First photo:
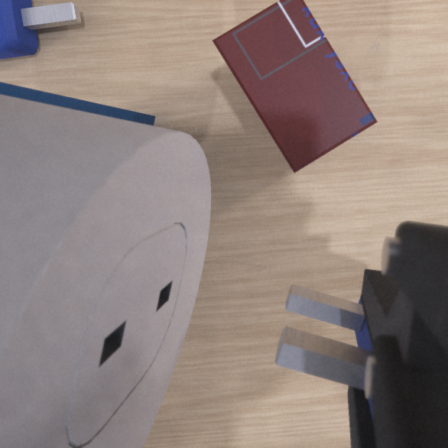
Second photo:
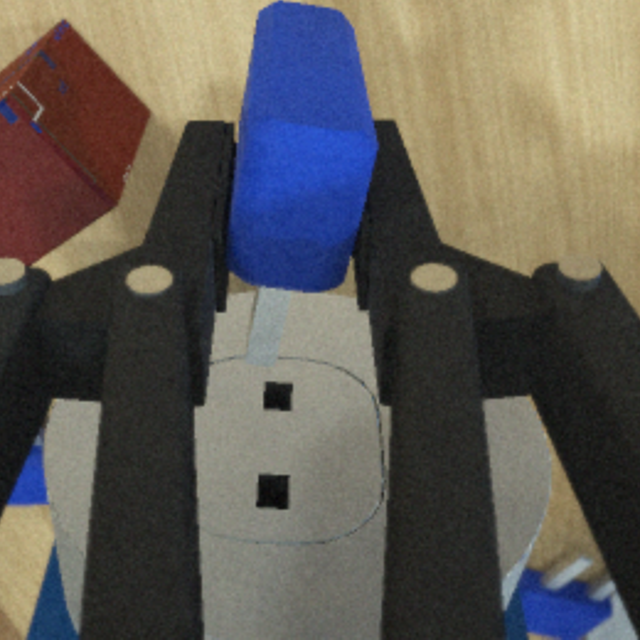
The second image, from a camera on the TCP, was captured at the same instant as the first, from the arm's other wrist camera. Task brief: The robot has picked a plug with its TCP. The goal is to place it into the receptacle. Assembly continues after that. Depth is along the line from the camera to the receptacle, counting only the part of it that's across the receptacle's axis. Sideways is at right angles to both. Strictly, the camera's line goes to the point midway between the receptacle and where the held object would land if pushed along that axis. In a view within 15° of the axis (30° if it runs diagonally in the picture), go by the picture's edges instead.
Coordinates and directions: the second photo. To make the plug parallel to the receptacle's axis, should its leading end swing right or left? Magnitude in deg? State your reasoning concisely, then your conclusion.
Leading end at (261,305)
30 mm back along its center line: (297,130)
If it were straight, that would be at (272,129)
The difference has a component of 24.2 px right
At about 7.57 px/mm, that's 24.2 / 7.57 = 3.2 mm
Its back end leans asin(3.2 / 30) = 6° that way, so its leading end points left
So: 6° right
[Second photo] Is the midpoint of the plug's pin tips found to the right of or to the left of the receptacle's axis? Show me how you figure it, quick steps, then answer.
Leading end at (261,305), receptacle at (275,441)
Gap along the axis ≈ 27.5 mm
Pushed straight in, it lands at (253,428)
Its miss has a component of 23.7 px left
Scale that way ≈ 6.18 px/mm
Offset = 23.7 / 6.18 = 3.8 mm
So: left
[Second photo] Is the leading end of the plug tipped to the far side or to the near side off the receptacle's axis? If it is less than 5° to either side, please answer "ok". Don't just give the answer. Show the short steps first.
Leading end at (261,305)
30 mm back along its center line: (297,130)
If it were straight, that would be at (272,129)
The difference has a component of 2.1 px to the far side
At about 3.48 px/mm, that's 2.1 / 3.48 = 0.6 mm
Its back end leans asin(0.6 / 30) = 1° that way, so its leading end points to the near side
So: ok
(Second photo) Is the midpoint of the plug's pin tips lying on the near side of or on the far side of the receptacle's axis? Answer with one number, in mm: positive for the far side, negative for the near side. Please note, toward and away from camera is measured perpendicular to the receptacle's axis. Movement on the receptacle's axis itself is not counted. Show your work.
The second photo: leading end at (261,305), receptacle at (275,441)
The first photo: leading end at (283,316), receptacle at (142,315)
Let g be the gap along the axis, d the offset away from the second photo's camera, and s the offset to the right in the second photo
s ≈ -3.8 mm
In the second photo it looks 20.3 mm out along the axis: 0.67 g + 0.74 d + 0.01 s = 20.3
In the first photo it looks 26.4 mm out along the axis: 0.95 g + 0.27 d + 0.13 s = 26.4
Solving: g = 27.6 mm, d = 2.5 mm
So: 2.5
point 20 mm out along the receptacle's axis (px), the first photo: (242,334)
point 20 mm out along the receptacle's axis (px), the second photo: (283,354)
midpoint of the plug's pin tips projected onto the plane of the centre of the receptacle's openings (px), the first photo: (152,292)
